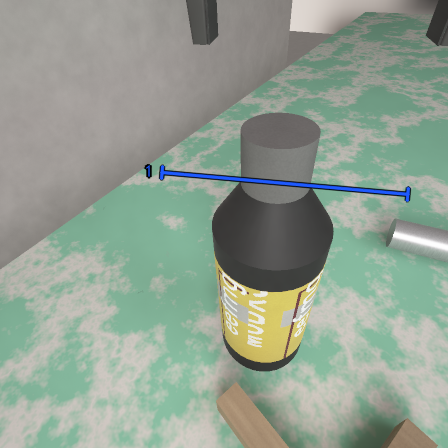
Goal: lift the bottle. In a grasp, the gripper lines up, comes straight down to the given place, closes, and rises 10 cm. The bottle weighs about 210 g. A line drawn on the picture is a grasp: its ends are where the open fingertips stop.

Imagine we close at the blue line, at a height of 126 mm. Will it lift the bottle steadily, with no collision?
Yes.
